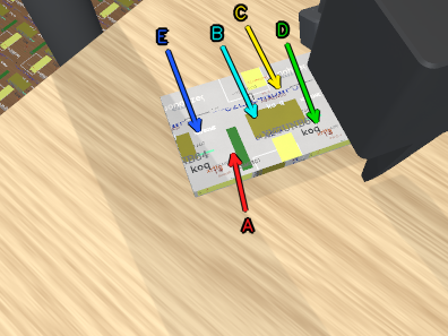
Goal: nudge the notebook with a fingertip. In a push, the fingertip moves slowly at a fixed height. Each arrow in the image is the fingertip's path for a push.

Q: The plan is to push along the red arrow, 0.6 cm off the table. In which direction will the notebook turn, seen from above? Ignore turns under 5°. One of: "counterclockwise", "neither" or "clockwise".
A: clockwise
